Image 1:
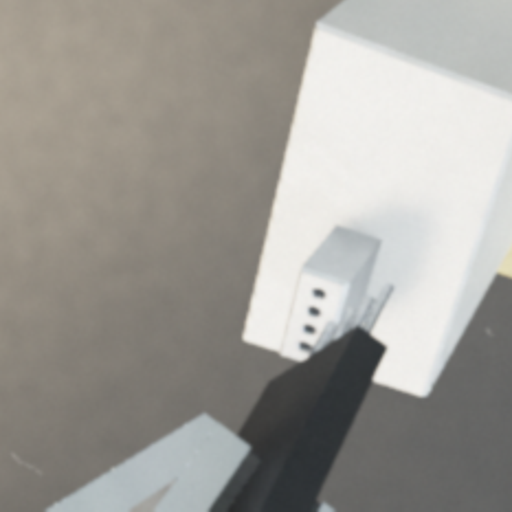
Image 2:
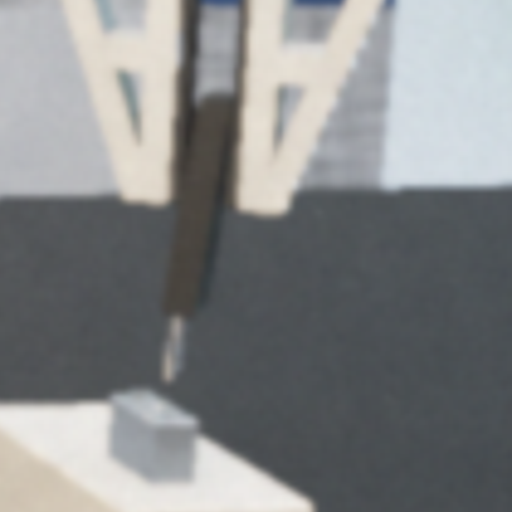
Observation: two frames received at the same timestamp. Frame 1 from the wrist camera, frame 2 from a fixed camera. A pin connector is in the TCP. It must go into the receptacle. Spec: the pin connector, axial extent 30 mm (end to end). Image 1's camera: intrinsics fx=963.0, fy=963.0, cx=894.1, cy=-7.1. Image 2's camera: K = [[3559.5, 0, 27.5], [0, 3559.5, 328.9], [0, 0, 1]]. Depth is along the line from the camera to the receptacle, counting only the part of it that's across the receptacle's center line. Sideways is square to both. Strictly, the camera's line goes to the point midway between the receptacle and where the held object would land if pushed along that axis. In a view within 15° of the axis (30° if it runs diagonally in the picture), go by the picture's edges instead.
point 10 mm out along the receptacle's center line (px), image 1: (249, 401)
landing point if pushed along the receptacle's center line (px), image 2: (171, 391)
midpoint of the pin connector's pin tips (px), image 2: (172, 373)

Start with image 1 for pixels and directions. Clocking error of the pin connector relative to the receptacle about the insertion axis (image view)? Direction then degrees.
CW 31.4 deg

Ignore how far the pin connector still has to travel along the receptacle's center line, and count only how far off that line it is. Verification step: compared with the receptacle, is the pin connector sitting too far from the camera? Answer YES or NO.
NO

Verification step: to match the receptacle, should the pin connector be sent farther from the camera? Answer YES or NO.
YES
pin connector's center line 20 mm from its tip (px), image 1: (257, 496)
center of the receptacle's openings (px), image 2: (154, 406)
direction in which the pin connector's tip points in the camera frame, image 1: [-0.09, -0.46, 0.88]

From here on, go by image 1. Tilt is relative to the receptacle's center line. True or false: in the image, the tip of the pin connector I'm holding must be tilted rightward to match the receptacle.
True

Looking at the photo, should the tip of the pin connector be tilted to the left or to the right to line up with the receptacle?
To the right.
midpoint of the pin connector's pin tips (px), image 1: (360, 305)
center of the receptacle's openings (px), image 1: (311, 321)
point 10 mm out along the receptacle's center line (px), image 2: (161, 311)
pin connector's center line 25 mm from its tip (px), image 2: (214, 139)
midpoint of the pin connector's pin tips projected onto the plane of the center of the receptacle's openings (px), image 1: (370, 291)
